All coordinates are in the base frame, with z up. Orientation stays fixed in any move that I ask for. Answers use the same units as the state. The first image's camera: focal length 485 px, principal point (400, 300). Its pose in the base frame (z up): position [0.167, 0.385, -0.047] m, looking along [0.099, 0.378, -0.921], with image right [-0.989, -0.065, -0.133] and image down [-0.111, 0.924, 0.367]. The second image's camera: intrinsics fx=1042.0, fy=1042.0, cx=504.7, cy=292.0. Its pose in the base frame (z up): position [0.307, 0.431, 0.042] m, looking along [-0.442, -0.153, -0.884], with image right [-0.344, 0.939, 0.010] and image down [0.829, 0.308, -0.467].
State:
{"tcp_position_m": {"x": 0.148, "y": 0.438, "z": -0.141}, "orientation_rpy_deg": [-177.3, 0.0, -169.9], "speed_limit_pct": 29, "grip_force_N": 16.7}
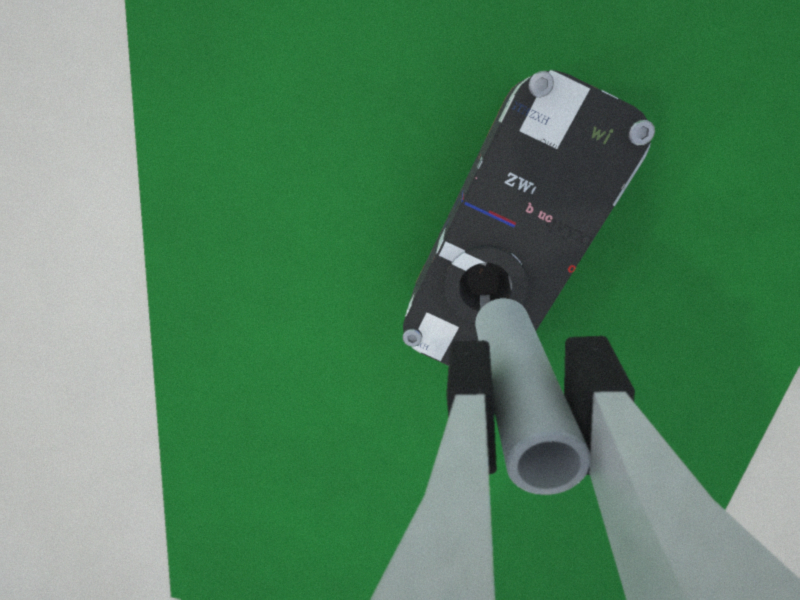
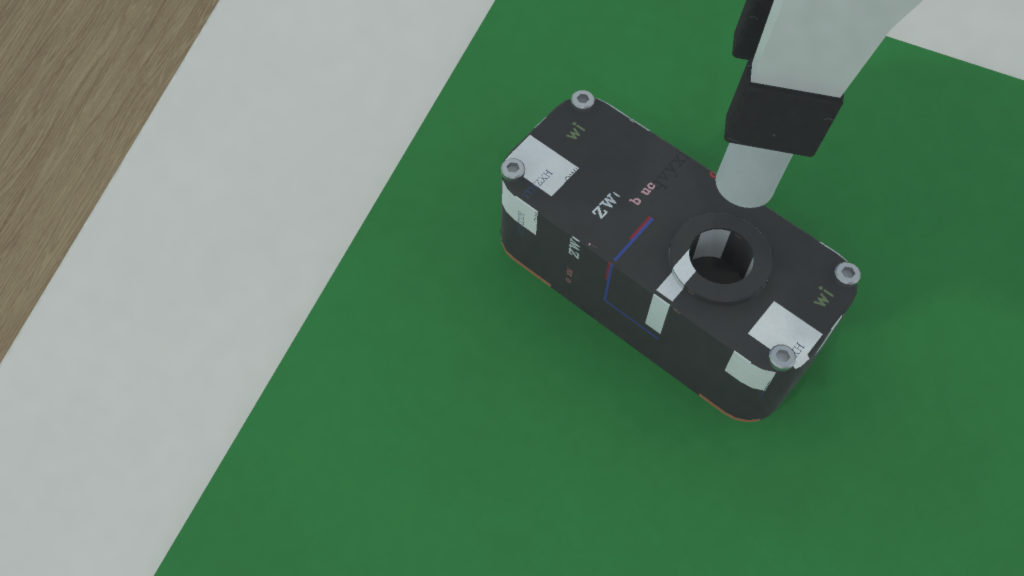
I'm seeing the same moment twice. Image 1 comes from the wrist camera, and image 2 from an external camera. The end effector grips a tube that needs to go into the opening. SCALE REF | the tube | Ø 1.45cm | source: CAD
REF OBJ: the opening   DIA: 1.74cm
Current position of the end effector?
{"x": 0.148, "y": 0.438, "z": -0.141}
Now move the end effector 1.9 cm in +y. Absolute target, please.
{"x": 0.148, "y": 0.457, "z": -0.141}
